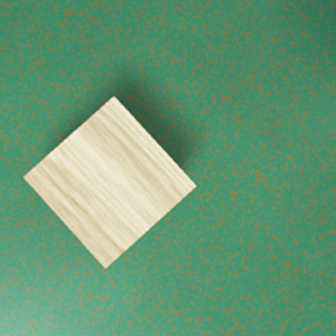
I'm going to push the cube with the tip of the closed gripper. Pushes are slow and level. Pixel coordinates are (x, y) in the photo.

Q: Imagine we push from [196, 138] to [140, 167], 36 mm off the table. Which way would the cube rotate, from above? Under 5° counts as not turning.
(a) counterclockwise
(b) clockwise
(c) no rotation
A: c
